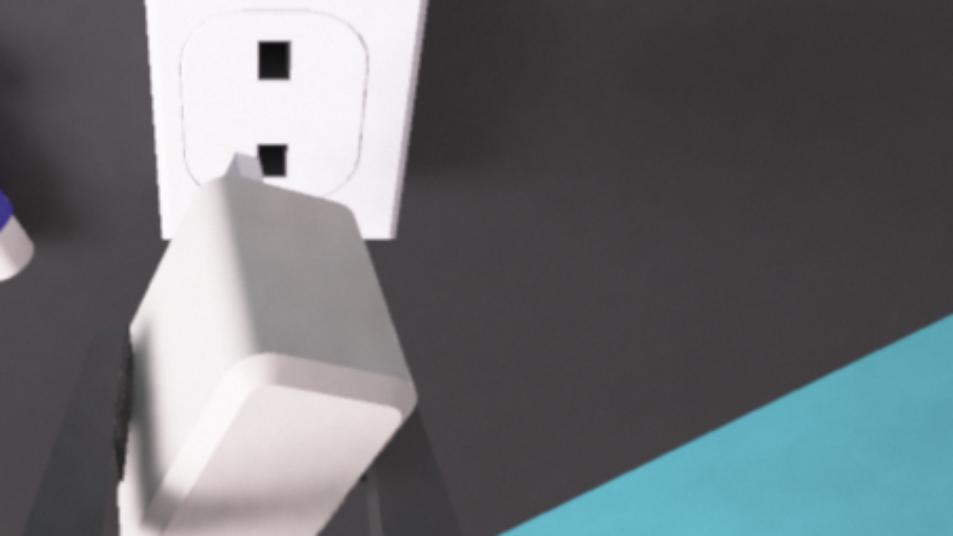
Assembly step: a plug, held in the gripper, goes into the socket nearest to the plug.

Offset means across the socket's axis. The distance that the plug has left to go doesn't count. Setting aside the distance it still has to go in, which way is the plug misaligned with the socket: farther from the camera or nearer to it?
Farther

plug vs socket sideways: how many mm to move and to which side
11 mm, right

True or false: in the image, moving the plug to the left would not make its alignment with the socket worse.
False

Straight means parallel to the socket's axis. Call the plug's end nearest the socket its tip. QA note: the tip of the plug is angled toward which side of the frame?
Left

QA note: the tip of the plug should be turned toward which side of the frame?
Right

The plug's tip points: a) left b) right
a

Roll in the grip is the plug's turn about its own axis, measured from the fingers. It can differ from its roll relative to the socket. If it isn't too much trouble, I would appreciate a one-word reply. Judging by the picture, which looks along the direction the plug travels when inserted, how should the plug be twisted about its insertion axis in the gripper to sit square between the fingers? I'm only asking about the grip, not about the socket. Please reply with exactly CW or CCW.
CCW

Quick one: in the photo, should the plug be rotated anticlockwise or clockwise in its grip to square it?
It should be rotated anticlockwise in its grip.

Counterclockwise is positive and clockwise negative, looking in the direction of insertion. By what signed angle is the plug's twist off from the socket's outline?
-23°

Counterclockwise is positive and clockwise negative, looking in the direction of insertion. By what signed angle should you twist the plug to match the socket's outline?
+23°
